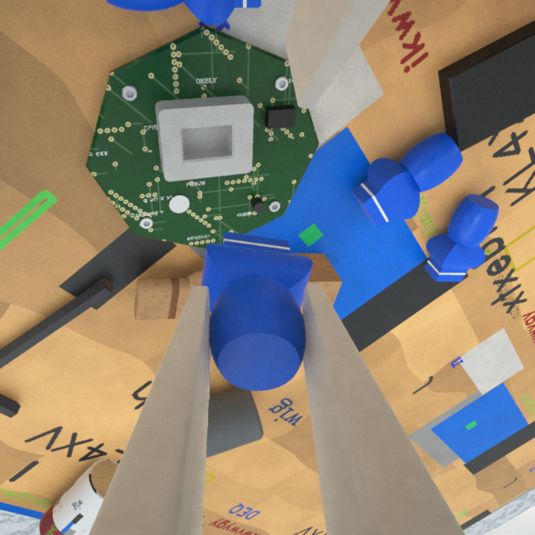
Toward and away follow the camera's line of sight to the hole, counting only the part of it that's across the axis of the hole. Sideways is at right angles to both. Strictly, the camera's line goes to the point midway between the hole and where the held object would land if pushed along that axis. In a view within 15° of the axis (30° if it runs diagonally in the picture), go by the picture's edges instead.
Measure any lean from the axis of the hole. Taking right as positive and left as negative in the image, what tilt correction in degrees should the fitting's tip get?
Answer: -10.6°
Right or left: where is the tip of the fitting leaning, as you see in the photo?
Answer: right
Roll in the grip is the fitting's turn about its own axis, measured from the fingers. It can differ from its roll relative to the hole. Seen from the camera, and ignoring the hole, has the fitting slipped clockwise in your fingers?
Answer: Yes
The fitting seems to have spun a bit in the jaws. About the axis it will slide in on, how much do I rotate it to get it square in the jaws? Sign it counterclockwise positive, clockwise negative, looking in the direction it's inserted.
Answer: 9.5°
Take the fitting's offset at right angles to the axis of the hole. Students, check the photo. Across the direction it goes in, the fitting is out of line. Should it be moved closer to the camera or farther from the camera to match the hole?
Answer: Closer
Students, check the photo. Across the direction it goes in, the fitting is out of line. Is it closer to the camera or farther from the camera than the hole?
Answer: Farther
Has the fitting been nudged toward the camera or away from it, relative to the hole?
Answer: Away from it
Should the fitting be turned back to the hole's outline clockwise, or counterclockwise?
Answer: counterclockwise
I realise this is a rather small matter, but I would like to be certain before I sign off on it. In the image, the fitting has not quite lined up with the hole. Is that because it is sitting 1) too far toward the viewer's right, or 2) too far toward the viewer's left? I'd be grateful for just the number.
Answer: 2
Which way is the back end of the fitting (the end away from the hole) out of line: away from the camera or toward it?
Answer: Toward it
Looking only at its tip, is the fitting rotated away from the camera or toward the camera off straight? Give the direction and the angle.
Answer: Away from the camera, 13.0°
